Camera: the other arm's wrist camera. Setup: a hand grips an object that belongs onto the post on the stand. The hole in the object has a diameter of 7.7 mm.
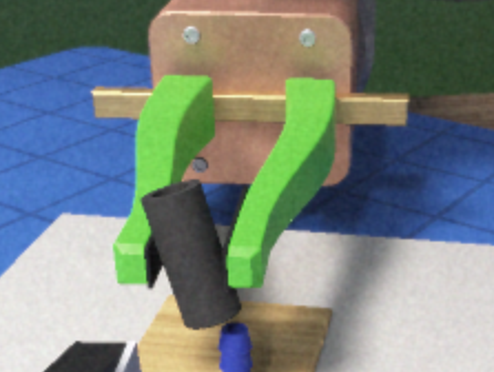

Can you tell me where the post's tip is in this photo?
(234, 328)
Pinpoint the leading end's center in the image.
(213, 316)
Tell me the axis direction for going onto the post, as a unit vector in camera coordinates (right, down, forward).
[-0.02, 0.88, 0.48]
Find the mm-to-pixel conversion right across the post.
4.7
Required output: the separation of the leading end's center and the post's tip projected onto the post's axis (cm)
0.28 cm
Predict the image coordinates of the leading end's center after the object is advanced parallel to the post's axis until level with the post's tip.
(214, 327)
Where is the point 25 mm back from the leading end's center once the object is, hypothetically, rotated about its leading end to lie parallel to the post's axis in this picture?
(206, 209)
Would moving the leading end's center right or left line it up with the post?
right
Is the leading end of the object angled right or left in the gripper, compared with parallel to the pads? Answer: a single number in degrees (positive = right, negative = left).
16
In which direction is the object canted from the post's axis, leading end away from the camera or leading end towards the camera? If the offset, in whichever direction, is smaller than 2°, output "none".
towards
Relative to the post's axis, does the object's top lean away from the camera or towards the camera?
away
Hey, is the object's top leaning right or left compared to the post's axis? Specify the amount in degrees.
left, 15°
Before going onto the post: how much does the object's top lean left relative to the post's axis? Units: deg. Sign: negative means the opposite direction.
15
